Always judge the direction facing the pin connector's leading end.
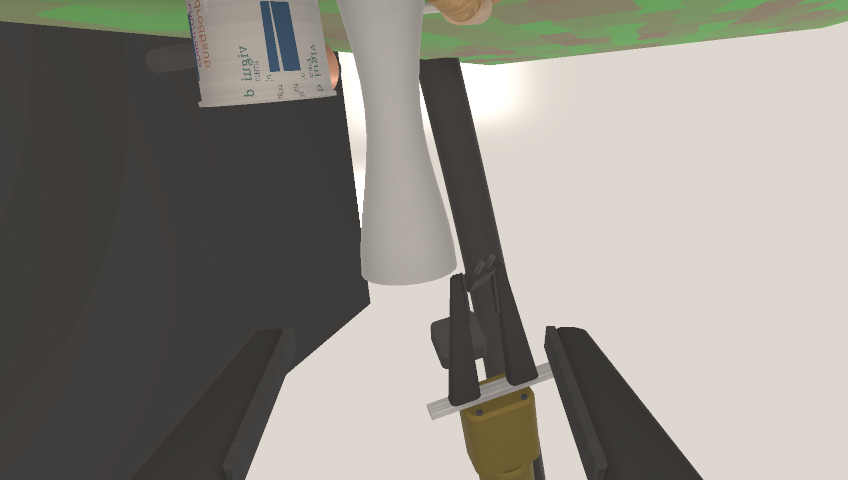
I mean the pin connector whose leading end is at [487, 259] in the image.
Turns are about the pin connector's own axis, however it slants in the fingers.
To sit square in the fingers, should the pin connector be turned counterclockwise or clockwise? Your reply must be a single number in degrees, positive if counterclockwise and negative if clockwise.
-15

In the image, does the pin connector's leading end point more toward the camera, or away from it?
toward
